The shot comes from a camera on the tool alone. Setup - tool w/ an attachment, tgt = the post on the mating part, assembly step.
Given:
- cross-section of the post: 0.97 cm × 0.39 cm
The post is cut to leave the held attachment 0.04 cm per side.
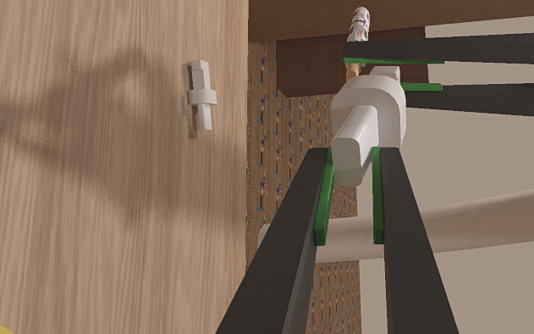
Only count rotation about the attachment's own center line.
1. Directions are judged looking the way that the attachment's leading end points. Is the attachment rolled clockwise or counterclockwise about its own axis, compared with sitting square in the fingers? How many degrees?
Counterclockwise, 3 degrees
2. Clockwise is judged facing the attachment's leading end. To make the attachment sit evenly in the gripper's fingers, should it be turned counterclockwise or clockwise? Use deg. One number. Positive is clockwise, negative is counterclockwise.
-3
